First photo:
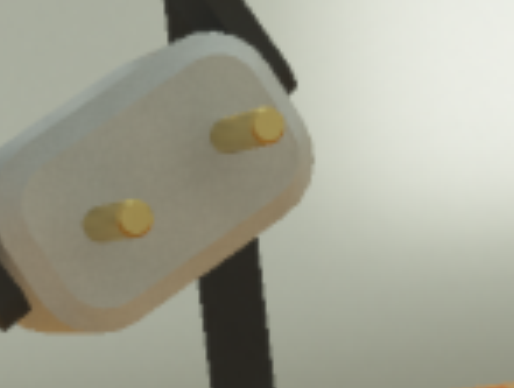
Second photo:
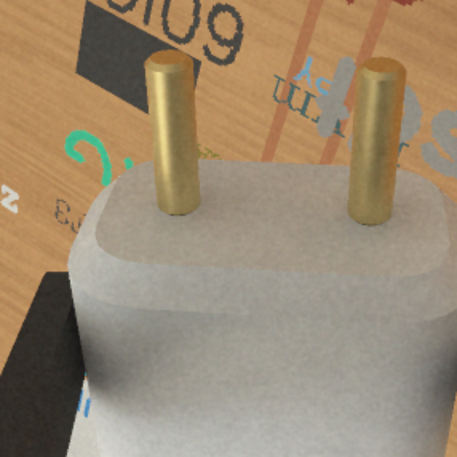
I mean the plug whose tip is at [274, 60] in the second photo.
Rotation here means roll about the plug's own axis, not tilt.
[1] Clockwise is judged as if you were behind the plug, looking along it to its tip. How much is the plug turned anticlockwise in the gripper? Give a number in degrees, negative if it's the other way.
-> 5
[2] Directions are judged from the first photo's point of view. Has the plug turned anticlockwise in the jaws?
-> No
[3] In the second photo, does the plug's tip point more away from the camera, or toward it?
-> Toward
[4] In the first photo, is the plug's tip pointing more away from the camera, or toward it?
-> Toward
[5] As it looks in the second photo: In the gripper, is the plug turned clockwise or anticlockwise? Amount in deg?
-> Clockwise, 5 degrees
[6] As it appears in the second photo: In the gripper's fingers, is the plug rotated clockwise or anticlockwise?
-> Clockwise
